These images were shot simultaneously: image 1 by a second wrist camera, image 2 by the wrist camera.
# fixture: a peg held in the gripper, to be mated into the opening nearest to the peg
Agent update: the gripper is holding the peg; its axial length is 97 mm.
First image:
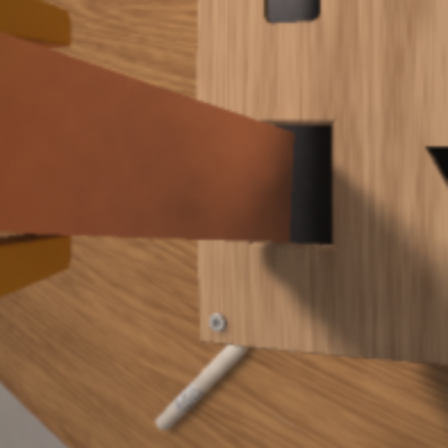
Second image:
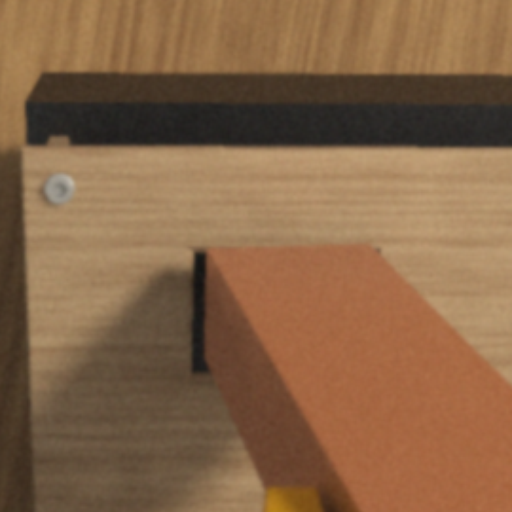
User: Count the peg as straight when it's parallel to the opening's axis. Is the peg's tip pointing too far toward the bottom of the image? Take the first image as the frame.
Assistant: Yes
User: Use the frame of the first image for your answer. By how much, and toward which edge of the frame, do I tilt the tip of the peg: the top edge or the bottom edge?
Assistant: 7° toward the top edge
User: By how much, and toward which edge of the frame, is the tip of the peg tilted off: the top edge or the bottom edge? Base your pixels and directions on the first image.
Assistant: 7° toward the bottom edge
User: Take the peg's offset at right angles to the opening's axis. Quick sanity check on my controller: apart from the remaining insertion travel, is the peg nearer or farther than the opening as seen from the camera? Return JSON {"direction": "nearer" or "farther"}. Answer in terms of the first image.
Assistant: {"direction": "farther"}
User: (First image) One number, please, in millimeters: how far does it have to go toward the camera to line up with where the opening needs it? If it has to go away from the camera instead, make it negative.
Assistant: +5 mm
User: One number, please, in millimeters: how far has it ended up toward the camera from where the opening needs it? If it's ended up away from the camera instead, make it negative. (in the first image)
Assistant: -5 mm
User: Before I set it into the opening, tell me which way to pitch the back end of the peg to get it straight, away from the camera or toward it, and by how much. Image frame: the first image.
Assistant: Away from the camera by 2°
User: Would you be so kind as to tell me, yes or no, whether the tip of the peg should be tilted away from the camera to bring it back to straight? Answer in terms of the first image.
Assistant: No
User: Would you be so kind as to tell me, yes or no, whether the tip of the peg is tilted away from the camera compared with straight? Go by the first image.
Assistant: Yes
